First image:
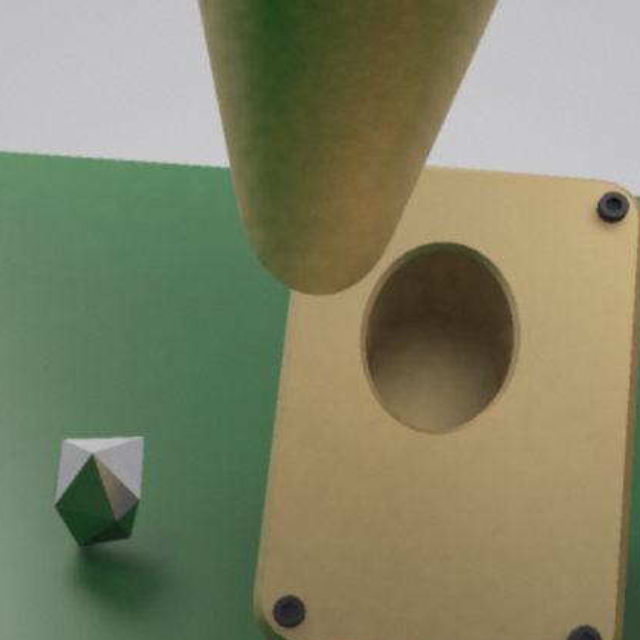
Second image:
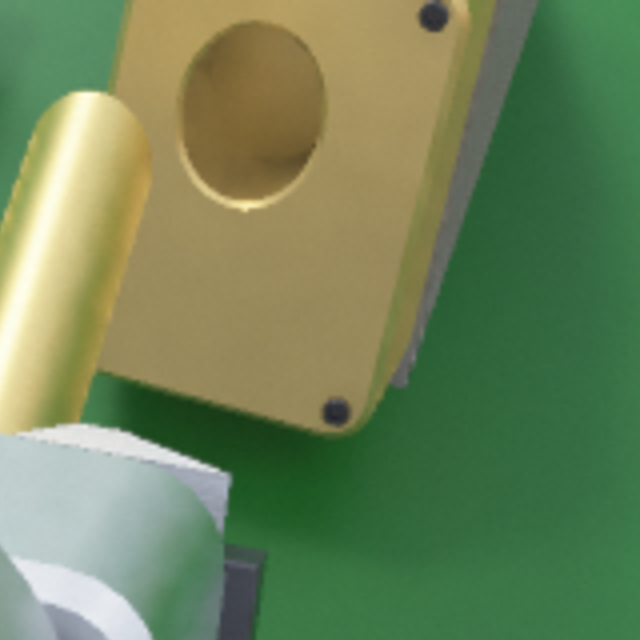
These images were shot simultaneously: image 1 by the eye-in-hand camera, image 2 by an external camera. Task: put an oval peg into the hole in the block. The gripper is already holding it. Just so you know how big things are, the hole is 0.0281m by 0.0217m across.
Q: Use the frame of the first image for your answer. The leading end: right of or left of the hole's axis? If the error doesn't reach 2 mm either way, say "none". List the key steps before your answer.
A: Leading end at x=319, y=184, hole at x=440, y=336
Gap along the axis ≈ 39.0 mm
Pushed straight in, it lands at x=332, y=322
Its miss has a component of 107.6 px left
Scale that way ≈ 6.83 px/mm
Offset = 107.6 / 6.83 = 15.8 mm
So: left
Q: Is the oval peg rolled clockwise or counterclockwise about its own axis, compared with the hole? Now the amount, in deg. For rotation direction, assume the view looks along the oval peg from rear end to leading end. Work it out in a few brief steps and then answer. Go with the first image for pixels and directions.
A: Across its leading end, its midline runs from x=247, y=182 to x=390, y=186
Matched to the hole, that would run from x=248, y=175 to x=389, y=193
So it's rolled about 5° counterclockwise
So: counterclockwise, 5 degrees
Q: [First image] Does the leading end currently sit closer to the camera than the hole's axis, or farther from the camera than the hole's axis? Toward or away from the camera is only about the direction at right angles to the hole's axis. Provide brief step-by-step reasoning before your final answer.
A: The first image: leading end at x=319, y=184, hole at x=440, y=336
The second image: leading end at x=91, y=160, hole at x=250, y=115
Let g be the gap along the axis, d the offset away from the first image's camera, and s the offset to the right in the first image
s ≈ -15.8 mm
In the first image it looks 14.2 mm out along the axis: 0.37 g + 0.92 d + 0.12 s = 14.2
In the second image it looks 18.5 mm out along the axis: 0.34 g - 0.84 d - 0.41 s = 18.5
Solving: g = 39.4 mm, d = 1.6 mm
So: farther
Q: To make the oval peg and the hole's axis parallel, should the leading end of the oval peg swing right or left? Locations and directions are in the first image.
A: right
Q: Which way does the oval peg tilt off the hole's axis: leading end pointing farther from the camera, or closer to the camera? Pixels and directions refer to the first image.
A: farther
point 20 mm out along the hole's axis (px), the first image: x=449, y=277
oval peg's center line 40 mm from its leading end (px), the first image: x=335, y=34
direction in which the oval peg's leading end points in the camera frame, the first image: [-0.06, -0.07, 1.00]
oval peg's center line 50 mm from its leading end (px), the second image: x=28, y=356
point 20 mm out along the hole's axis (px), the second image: x=222, y=154
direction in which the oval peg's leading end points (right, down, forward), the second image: [0.20, -0.67, 0.72]
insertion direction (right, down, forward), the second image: [0.27, -0.45, 0.85]
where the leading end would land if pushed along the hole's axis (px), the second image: x=151, y=85
